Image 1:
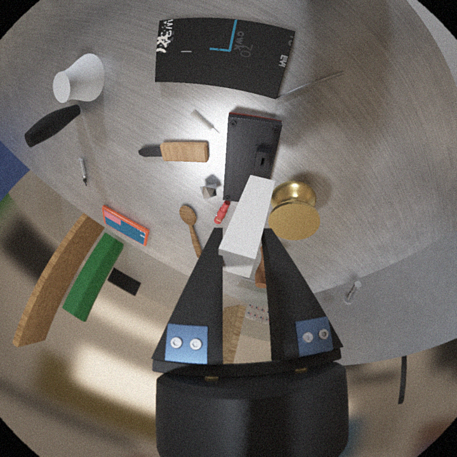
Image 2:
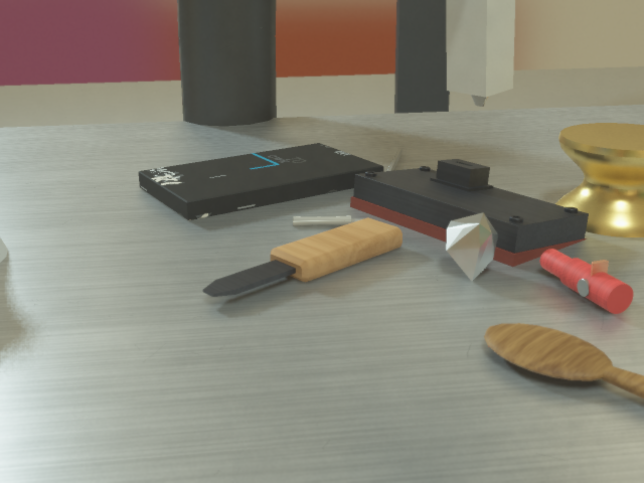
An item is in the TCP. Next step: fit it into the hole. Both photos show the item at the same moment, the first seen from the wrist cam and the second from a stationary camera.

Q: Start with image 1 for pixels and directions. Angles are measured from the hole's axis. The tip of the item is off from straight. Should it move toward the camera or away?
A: toward
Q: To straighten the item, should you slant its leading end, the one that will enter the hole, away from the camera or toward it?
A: toward
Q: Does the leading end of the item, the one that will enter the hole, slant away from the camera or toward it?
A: away
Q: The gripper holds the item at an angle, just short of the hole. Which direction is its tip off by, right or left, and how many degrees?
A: Right, 11 degrees
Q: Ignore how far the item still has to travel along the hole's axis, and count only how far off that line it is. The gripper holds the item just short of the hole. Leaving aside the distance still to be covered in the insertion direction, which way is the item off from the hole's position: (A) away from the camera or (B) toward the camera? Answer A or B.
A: A
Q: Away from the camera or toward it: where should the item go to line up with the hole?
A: Toward it
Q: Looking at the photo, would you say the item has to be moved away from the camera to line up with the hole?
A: No
